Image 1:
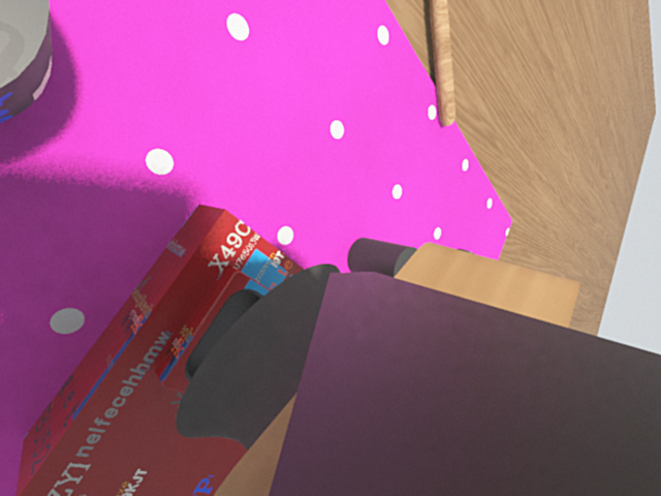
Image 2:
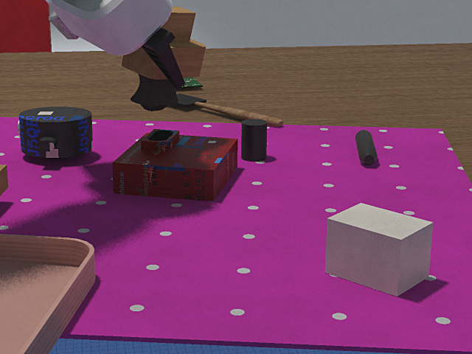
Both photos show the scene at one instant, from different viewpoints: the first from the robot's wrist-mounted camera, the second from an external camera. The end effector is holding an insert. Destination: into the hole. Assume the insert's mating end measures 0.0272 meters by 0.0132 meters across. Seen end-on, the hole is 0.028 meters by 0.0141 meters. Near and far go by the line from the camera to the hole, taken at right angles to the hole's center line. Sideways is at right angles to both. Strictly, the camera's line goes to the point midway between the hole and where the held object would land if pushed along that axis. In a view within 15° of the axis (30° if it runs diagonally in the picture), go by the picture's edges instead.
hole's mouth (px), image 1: [230, 338]
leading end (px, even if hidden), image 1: [255, 325]
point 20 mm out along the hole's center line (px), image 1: [264, 370]
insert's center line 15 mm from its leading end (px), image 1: [301, 354]
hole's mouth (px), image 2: [160, 135]
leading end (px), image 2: [153, 108]
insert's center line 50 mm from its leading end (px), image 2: [166, 45]
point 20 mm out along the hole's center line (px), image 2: [160, 109]
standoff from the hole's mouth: 18 mm
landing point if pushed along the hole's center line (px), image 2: [153, 132]
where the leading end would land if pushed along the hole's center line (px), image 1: [225, 302]
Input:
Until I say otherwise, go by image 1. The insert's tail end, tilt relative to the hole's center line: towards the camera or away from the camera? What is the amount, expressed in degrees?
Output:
away, 12°
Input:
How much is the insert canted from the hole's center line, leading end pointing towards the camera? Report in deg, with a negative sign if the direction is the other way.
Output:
12
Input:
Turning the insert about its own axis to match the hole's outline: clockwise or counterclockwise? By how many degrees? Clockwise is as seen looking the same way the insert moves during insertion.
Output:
counterclockwise, 26°
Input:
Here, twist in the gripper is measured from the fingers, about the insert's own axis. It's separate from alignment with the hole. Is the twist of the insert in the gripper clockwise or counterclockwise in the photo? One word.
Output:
counterclockwise
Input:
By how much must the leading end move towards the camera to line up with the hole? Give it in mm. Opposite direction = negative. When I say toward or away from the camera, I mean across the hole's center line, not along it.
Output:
-9
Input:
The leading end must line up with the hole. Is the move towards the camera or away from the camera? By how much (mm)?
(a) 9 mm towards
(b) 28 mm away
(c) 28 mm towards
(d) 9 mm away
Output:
d
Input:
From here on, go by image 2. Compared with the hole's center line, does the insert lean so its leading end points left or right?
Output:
left
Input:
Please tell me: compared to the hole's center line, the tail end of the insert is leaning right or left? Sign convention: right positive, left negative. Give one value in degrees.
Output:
12
